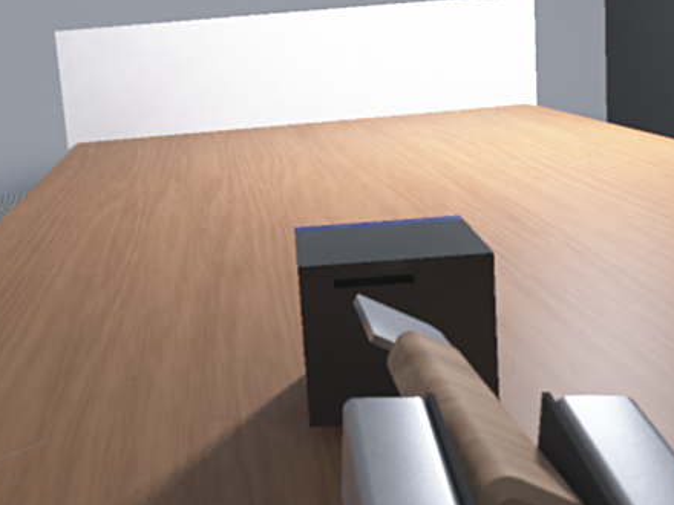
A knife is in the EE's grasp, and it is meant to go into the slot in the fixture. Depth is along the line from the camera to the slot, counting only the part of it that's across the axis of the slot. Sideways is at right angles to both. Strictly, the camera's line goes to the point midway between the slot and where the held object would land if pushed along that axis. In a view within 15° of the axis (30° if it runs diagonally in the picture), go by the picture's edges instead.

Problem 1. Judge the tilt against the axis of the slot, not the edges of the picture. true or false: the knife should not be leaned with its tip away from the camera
true

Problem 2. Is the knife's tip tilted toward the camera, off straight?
No.

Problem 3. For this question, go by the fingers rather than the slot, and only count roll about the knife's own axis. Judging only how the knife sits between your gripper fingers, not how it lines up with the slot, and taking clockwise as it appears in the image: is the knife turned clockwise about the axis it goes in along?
Yes

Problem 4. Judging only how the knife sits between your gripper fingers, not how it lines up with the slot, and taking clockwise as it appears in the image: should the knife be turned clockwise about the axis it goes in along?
No

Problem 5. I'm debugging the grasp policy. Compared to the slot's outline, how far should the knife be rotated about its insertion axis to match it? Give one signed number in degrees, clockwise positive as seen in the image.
-28°

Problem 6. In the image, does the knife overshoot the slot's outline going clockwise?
Yes.
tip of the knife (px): [393, 311]
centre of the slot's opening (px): [374, 281]
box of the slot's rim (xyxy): [333, 273, 414, 288]
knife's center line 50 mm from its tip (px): [423, 359]
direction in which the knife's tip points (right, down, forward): [0.01, -0.01, 1.00]
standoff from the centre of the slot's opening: 29.6 mm
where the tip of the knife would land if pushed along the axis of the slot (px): [380, 279]
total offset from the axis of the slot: 2.0 mm
